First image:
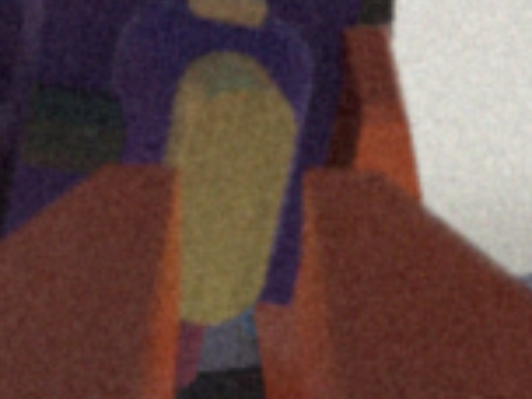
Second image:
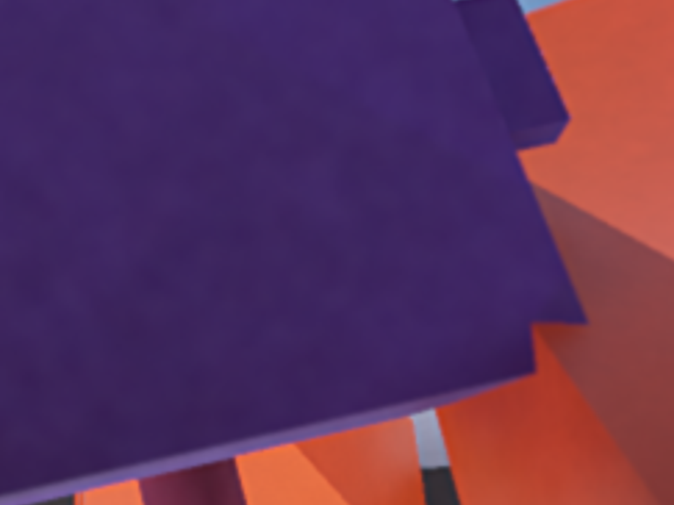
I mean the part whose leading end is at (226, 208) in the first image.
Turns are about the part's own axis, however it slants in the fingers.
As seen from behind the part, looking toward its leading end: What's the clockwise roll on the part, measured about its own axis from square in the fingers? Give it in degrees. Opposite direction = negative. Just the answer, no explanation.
-15
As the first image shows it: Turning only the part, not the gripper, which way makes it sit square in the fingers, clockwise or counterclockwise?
Counterclockwise
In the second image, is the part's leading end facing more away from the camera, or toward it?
Away
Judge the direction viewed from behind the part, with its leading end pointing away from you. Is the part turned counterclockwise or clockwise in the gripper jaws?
Counterclockwise
